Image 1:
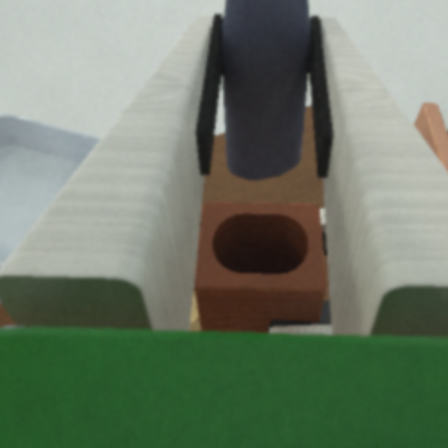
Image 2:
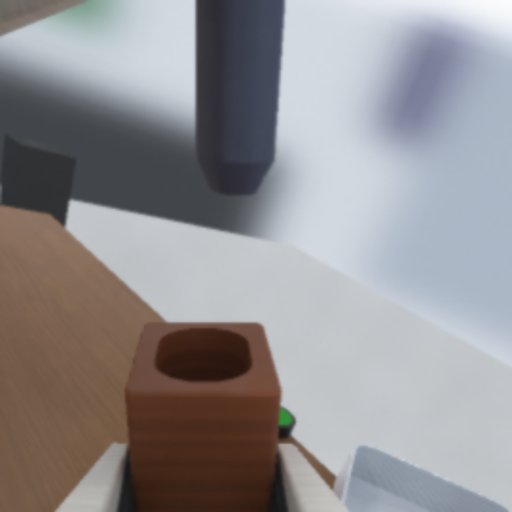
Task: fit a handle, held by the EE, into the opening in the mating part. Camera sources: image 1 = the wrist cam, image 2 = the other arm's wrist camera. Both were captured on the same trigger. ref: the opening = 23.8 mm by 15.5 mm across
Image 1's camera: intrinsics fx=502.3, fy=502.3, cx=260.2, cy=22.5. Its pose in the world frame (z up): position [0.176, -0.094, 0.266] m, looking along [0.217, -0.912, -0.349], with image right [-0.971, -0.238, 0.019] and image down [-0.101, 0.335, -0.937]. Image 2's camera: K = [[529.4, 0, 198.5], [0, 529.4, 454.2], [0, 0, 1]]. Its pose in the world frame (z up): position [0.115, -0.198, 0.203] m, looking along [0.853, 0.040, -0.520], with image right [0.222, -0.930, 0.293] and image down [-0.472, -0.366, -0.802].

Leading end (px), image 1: [263, 169]
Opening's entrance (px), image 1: [260, 242]
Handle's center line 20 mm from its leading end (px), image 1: [265, 108]
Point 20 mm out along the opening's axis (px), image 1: [261, 195]
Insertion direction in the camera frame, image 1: [-0.01, 0.79, 0.61]
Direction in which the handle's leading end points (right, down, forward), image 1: [-0.01, 0.79, 0.61]
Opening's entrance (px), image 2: [203, 352]
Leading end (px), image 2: [232, 191]
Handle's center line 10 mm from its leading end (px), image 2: [234, 105]
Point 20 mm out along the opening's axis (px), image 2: [204, 220]
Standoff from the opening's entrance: 23.9 mm
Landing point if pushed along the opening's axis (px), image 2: [227, 353]
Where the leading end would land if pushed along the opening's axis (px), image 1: [262, 227]
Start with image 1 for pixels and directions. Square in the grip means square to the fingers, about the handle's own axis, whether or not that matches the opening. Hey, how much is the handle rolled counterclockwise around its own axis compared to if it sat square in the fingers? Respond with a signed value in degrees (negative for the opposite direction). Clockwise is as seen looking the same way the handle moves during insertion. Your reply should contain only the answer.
+14.0
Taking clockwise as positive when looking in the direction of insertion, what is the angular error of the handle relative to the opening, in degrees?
-14.0°
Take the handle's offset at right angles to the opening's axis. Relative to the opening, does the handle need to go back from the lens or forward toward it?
Forward toward the lens, 3.9 mm.
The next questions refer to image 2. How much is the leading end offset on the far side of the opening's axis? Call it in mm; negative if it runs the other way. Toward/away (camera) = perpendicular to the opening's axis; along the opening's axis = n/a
-0.4
